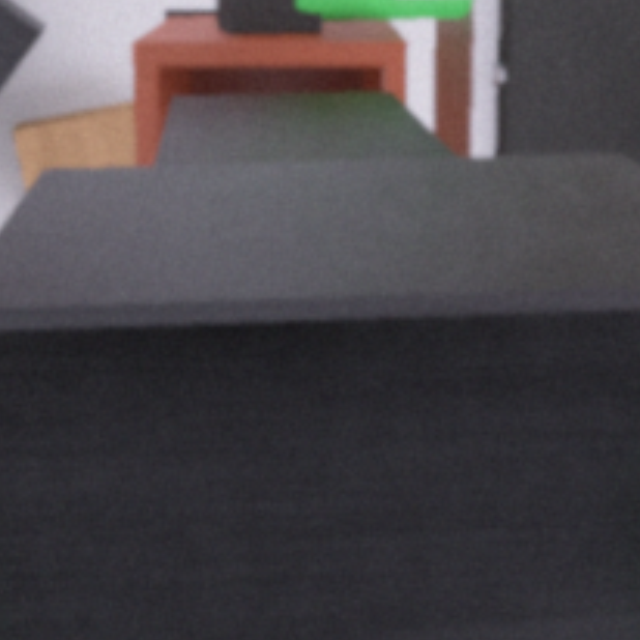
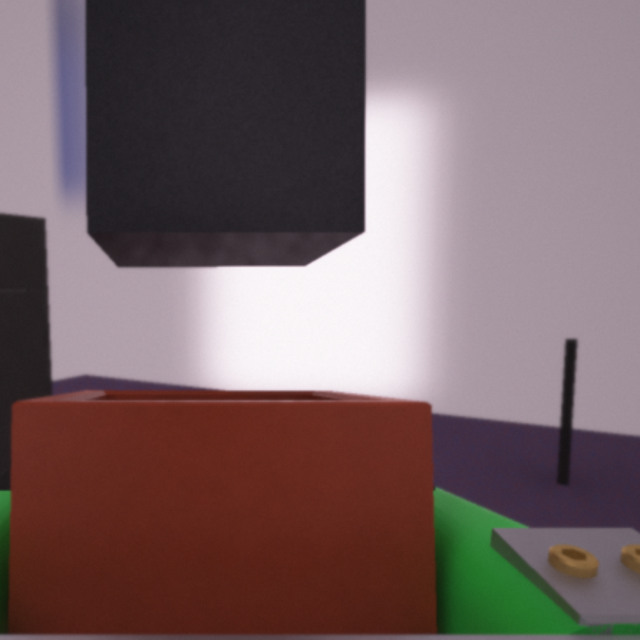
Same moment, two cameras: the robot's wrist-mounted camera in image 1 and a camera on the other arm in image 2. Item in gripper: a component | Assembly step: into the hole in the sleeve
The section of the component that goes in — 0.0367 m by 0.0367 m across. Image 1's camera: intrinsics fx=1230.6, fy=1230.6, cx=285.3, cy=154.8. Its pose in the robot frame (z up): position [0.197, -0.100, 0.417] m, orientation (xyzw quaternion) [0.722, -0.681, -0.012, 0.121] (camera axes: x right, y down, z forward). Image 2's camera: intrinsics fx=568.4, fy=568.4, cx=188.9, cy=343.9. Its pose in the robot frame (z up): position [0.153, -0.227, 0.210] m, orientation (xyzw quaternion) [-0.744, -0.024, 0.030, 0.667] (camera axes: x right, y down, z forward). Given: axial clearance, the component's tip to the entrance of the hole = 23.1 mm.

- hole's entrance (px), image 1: x=270, y=177
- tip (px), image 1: x=284, y=200
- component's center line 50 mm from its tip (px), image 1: x=304, y=285
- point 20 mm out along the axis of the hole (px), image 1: x=267, y=200
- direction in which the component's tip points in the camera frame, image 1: [-0.05, -0.18, 0.98]
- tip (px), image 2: x=217, y=253
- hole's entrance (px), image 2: x=213, y=394
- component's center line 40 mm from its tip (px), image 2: x=216, y=7
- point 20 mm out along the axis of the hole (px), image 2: x=212, y=275
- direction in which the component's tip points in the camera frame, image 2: [0.00, 1.00, 0.01]
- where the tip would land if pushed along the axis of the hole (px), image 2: x=218, y=394
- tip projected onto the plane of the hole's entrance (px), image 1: x=286, y=174

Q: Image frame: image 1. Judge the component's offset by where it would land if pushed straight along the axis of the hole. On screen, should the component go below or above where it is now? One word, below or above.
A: below

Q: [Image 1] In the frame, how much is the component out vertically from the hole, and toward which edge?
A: 1 mm, toward the top edge

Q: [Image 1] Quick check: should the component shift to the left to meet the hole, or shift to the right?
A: It should shift to the left.

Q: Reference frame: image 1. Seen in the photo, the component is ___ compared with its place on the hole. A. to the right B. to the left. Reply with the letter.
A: A

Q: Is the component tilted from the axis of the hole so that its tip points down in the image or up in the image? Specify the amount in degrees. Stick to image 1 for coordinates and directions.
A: 0°

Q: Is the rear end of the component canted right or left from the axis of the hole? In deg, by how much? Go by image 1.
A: right, 4°
